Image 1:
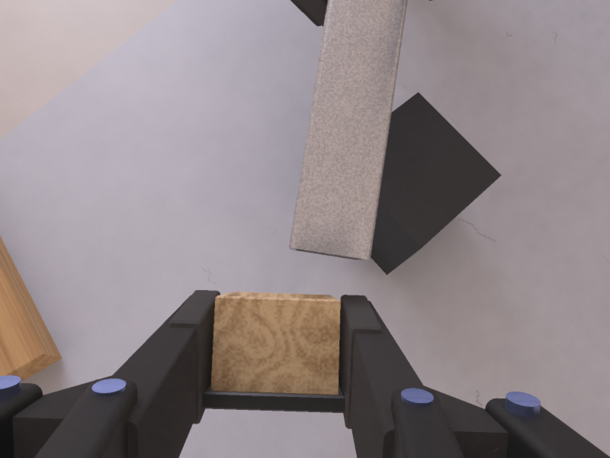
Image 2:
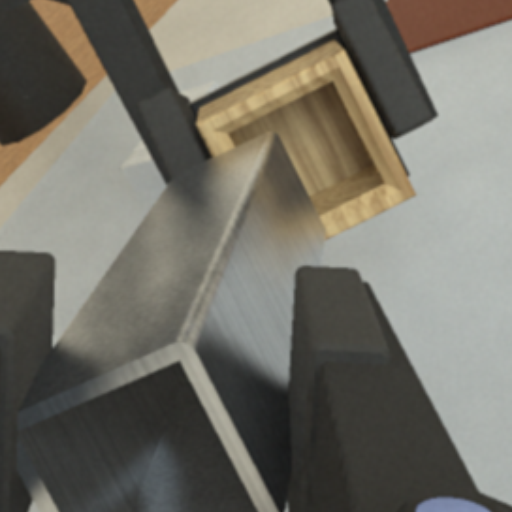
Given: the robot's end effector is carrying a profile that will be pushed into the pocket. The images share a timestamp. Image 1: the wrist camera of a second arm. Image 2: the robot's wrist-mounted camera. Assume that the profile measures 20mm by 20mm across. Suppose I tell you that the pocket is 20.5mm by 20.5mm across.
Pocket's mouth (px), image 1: [280, 295]
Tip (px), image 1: [327, 254]
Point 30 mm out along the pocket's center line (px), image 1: [284, 180]
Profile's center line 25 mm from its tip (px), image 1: [341, 160]
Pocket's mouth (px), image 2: [307, 160]
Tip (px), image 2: [248, 207]
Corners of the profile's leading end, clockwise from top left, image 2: [167, 179], [275, 128], [329, 236], [221, 284]
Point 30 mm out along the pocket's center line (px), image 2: [319, 197]
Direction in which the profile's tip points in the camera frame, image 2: [0.11, -0.17, 0.98]
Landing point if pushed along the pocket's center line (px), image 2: [247, 193]
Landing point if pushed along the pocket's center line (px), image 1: [326, 296]
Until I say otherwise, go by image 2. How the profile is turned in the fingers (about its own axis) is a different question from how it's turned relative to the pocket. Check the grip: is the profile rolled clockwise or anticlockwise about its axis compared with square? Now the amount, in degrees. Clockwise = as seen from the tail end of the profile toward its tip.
30 degrees anticlockwise
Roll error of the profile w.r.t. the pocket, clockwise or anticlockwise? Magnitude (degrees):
0 degrees
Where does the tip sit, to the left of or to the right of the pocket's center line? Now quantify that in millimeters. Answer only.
10.4 mm left
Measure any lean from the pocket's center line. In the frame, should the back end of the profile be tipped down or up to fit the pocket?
up
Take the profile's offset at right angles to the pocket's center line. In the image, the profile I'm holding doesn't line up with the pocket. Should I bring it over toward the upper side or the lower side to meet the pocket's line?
upper
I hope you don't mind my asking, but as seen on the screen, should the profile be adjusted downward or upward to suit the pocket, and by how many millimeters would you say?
Upward, 5.8 mm
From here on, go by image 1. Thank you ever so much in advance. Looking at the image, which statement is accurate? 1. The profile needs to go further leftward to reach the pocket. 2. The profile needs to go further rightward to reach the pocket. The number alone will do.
1
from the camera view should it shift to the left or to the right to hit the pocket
to the left
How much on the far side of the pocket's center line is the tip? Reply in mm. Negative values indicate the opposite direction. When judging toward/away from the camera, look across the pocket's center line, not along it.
0.6
